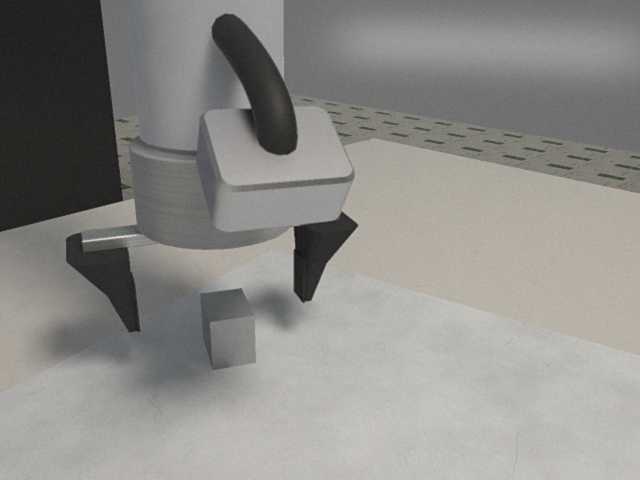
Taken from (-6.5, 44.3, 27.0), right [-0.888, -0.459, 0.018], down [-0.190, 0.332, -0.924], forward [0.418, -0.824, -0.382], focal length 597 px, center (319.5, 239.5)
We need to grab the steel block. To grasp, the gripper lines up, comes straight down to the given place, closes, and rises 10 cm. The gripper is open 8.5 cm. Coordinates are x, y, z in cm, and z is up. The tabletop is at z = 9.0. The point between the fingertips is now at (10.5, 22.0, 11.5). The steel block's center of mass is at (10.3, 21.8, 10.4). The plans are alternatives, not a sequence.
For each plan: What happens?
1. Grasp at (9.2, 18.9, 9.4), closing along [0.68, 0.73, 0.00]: It slips out of the fingers as they lift.
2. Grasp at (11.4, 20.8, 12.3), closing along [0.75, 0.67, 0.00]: The fingers miss it, and close on air.
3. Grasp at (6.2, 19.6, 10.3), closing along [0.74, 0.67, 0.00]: A finger hits the steel block on the way in.
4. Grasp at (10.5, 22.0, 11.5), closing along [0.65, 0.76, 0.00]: It's held firmly, and lifts cleanly.
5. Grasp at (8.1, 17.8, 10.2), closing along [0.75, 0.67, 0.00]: A finger hits the steel block on the way in.
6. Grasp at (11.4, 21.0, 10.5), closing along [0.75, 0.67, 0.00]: It's held firmly, and lifts cleanly.
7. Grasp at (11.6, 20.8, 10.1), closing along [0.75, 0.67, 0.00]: It's held firmly, and lifts cleanly.
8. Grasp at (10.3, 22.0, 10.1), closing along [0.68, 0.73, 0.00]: It's held firmly, and lifts cleanly.
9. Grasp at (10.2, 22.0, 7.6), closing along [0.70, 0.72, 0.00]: A finger hits the table on the way in.
